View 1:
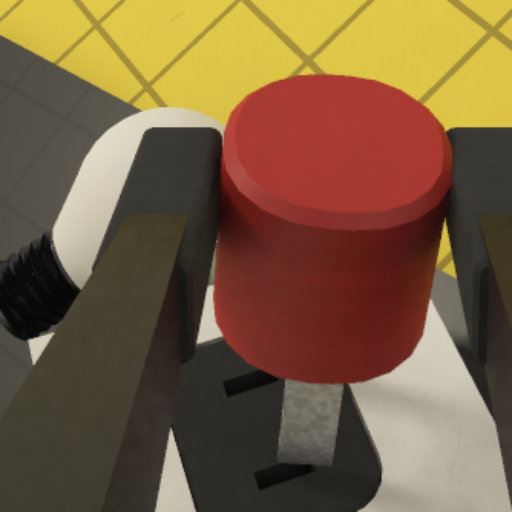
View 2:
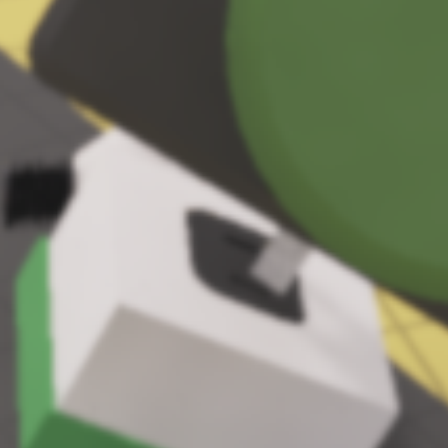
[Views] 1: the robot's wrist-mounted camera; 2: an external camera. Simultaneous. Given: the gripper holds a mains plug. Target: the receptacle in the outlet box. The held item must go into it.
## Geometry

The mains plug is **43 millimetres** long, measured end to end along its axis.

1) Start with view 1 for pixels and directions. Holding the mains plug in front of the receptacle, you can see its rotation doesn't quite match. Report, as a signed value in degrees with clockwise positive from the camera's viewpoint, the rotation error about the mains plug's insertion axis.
+20 degrees
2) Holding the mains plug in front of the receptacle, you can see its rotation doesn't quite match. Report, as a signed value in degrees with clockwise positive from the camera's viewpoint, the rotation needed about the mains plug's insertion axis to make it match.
-20 degrees
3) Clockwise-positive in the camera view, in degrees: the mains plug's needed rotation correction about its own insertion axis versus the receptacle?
-20°
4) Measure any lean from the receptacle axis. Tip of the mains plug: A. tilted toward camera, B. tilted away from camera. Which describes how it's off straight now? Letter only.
A
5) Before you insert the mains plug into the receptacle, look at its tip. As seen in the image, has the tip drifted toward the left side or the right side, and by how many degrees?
The left side, 6 degrees
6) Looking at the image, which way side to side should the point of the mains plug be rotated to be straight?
Right
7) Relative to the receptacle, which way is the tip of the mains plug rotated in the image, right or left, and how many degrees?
Left, 6 degrees
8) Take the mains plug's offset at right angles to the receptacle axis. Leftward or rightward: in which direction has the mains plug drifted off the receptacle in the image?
Rightward
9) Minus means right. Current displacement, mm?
-4.5 mm
